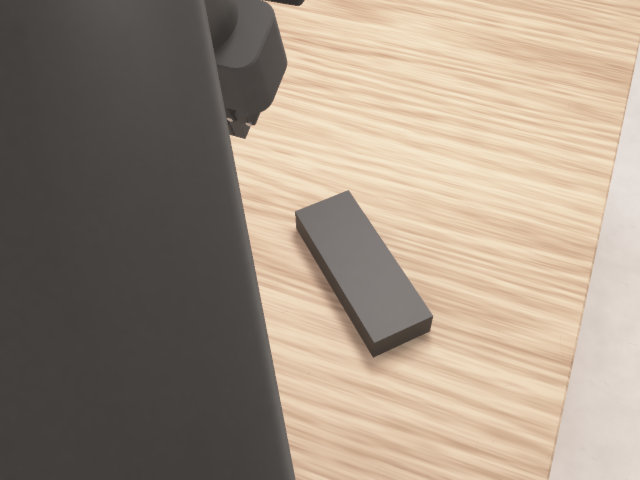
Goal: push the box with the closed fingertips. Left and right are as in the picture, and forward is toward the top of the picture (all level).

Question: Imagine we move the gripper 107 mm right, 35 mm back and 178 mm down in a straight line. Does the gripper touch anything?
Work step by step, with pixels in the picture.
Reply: Path of the gripper's tip: (239, 124) to (369, 283)
Height above the table: 166 mm to -12 mm
After 162 mm, a finger hits the box at (339, 261).
Answer: Yes
